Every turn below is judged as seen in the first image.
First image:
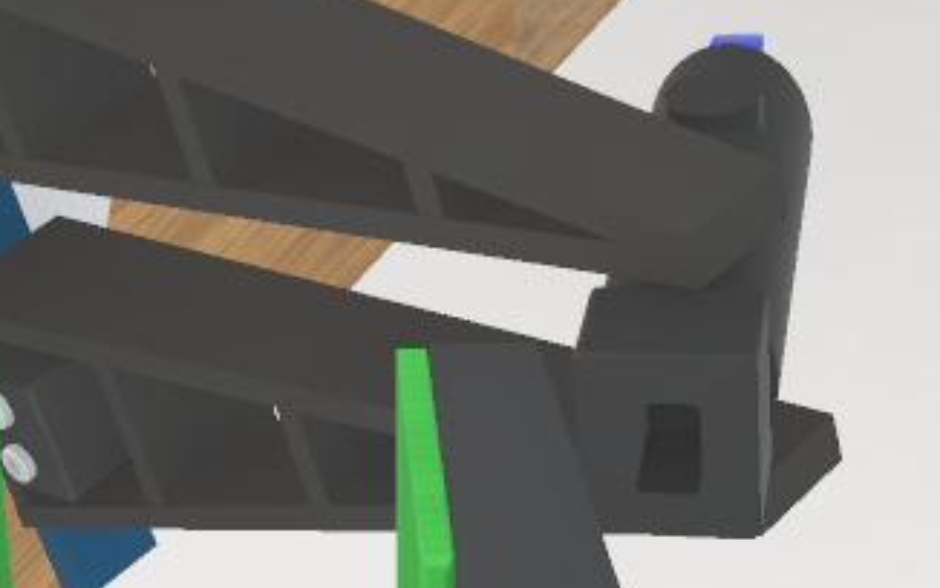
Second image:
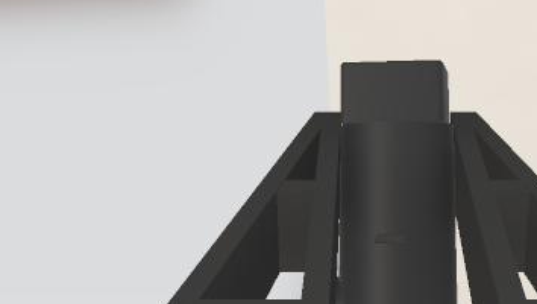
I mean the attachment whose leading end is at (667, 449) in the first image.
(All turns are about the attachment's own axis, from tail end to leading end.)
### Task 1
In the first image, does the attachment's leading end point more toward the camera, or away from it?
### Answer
Toward
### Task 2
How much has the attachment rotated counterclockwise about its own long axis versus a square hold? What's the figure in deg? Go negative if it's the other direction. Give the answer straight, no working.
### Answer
-10
